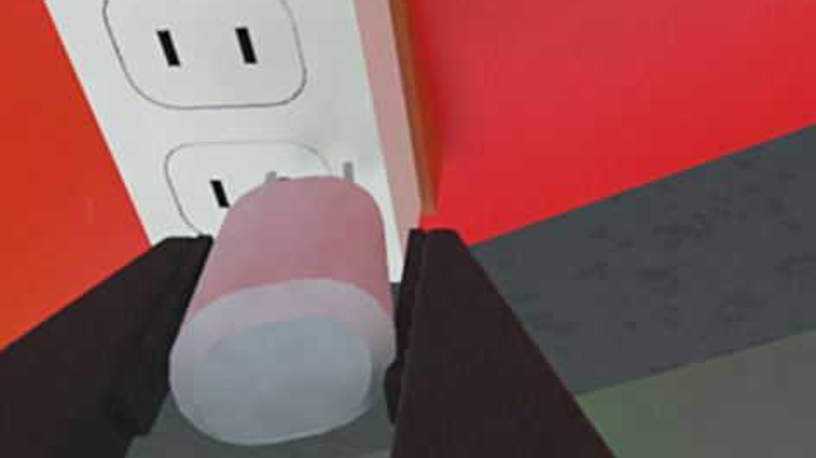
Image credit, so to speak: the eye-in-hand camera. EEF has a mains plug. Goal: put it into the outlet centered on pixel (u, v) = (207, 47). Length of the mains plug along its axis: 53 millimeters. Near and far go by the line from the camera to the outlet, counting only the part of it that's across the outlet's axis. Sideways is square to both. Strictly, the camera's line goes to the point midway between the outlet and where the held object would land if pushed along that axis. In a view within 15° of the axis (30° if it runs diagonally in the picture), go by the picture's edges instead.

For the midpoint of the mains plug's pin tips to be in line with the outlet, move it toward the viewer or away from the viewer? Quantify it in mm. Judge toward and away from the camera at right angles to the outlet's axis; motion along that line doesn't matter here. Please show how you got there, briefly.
Tip at (312, 182), outlet at (207, 47)
Gap along the axis ≈ 5.6 mm
Pushed straight in, it lands at (320, 162)
Its miss has a component of 54.9 px away from the viewer
Scale that way ≈ 4.58 px/mm
Offset = 54.9 / 4.58 = 12.0 mm
So: toward, 12.0 mm
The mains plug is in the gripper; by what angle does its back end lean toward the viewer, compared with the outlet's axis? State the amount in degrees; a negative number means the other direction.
+21
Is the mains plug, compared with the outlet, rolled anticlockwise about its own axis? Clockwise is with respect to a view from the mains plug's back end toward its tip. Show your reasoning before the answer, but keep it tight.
Across its tip, its midline runs from (269, 187) to (354, 177)
Matched to the outlet, that would run from (269, 189) to (353, 175)
So it's rolled about 2° clockwise
So: no
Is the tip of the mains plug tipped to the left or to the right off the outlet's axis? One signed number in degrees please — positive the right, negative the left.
-3
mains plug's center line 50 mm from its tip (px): (288, 359)
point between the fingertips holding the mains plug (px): (316, 247)
